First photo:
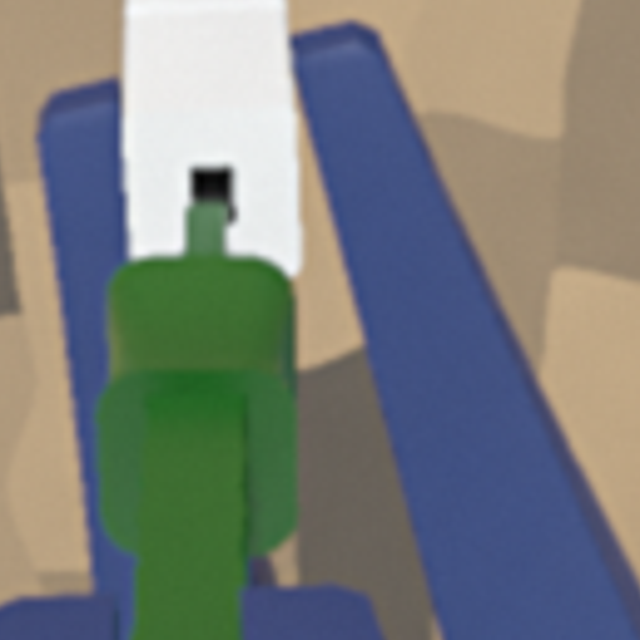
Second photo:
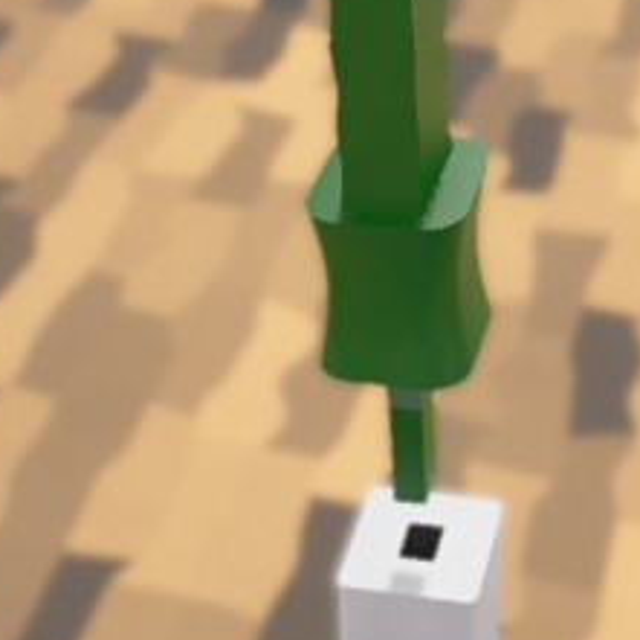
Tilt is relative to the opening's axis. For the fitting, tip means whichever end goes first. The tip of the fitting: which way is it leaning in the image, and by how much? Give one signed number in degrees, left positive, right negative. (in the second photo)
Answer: -2°
